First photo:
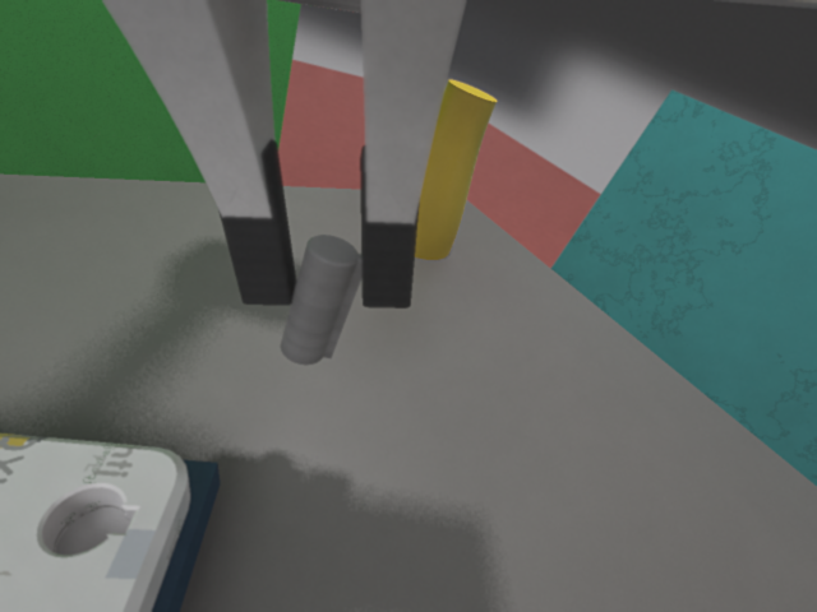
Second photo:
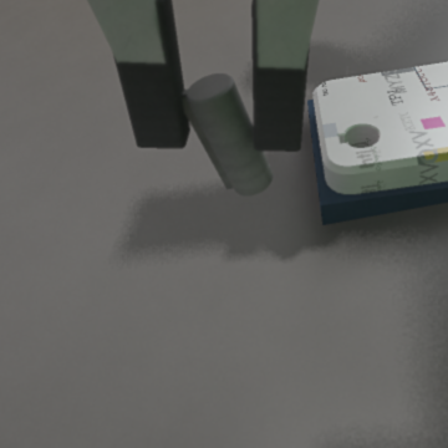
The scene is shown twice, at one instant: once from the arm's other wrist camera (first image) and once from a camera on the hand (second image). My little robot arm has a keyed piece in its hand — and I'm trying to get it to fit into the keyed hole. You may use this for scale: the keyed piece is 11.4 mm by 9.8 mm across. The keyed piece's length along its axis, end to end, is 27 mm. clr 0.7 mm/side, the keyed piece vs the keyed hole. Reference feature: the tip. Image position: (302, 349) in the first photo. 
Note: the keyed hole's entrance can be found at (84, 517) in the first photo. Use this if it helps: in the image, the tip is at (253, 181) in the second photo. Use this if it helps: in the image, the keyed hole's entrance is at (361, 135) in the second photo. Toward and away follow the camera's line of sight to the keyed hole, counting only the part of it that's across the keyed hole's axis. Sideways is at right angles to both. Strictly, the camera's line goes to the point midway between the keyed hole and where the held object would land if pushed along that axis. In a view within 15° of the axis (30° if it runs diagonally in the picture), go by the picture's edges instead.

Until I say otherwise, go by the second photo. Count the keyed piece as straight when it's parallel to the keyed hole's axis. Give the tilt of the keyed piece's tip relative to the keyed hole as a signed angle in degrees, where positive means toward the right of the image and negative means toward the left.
+6°
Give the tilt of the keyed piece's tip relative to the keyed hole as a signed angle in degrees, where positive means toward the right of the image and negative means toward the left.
+6°
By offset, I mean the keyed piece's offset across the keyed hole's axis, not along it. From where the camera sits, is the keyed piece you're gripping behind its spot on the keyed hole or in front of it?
In front
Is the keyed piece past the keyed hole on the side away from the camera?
No
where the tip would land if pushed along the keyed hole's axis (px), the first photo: (295, 395)
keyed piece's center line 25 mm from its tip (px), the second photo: (213, 96)
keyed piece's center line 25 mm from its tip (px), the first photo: (331, 258)
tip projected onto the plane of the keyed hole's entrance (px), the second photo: (267, 224)
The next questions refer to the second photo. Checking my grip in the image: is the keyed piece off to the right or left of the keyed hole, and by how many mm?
Left, 31.1 mm
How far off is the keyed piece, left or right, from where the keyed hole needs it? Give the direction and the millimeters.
31.1 mm left
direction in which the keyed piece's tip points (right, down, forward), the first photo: [-0.36, 0.74, 0.57]
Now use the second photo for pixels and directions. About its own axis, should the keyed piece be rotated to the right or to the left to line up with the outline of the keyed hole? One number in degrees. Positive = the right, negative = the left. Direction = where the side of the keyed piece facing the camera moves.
1
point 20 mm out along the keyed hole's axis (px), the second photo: (358, 81)
